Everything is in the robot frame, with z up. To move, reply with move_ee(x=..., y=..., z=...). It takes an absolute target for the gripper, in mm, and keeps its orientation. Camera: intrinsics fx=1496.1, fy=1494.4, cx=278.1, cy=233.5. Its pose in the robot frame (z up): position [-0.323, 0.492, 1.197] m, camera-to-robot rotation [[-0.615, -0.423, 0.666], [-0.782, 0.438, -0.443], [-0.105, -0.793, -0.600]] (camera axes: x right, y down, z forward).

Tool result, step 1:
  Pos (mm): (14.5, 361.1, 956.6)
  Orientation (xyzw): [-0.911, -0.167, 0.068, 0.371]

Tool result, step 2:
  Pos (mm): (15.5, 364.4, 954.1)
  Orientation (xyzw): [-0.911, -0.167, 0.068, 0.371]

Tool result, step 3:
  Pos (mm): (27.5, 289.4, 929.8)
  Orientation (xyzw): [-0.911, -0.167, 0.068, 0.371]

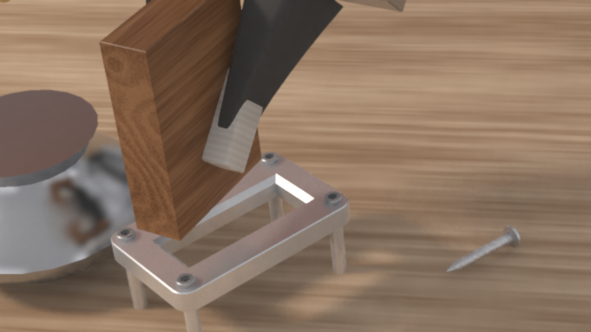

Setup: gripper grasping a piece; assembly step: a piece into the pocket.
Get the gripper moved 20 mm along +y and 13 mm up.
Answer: move_ee(x=27.5, y=309.4, z=942.8)
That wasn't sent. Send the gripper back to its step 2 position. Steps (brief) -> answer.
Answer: Now at (27.5, 289.4, 929.8)
Move by (-12.0, 75.0, 24.3)
x: 27.5 - 12.0 = 15.5
y: 289.4 + 75.0 = 364.4
z: 929.8 + 24.3 = 954.1
So: move_ee(x=15.5, y=364.4, z=954.1)
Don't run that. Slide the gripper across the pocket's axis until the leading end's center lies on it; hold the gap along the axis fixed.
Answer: move_ee(x=32.6, y=275.3, z=929.8)
